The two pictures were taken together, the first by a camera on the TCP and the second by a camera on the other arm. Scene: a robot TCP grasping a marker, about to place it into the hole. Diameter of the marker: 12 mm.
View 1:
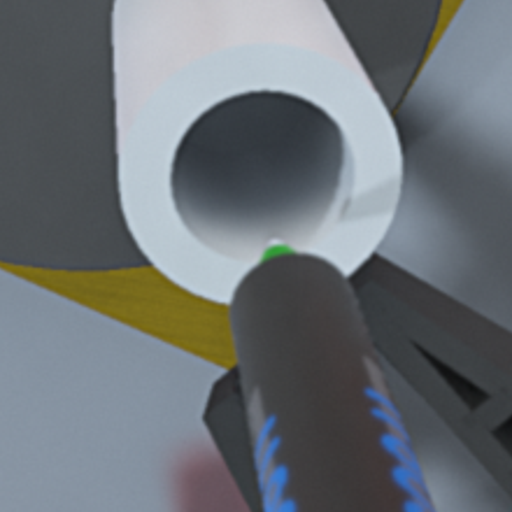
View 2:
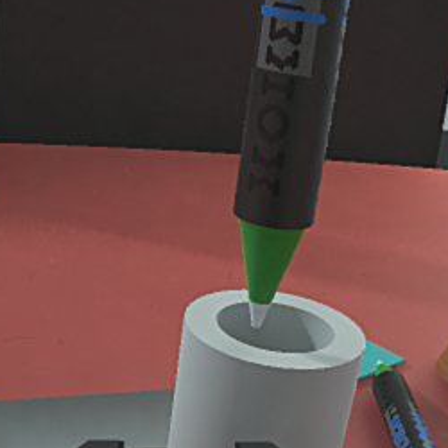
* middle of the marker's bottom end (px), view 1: (274, 244)
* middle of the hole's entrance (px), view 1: (264, 177)
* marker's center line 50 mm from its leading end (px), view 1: (337, 471)
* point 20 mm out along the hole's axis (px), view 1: (283, 244)
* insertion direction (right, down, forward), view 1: [-0.28, -0.30, 0.91]
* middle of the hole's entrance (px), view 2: (275, 325)
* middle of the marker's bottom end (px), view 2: (255, 326)
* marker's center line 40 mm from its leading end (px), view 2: (295, 65)
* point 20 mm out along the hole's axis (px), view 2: (295, 207)
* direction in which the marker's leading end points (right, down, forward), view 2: [-0.11, 0.92, 0.37]
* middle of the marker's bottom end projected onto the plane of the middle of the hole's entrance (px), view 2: (253, 338)
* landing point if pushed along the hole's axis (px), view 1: (272, 237)
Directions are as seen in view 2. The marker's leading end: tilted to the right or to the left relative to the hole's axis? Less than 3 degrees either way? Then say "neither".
neither
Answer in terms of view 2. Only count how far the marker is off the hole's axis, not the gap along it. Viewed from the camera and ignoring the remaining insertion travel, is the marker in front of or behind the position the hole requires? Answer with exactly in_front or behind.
in_front
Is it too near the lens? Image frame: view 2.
Yes
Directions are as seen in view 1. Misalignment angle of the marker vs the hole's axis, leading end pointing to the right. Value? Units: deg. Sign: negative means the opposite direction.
0.0
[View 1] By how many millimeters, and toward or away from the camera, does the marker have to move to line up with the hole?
7 mm toward the camera.
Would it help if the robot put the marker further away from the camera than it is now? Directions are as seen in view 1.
No
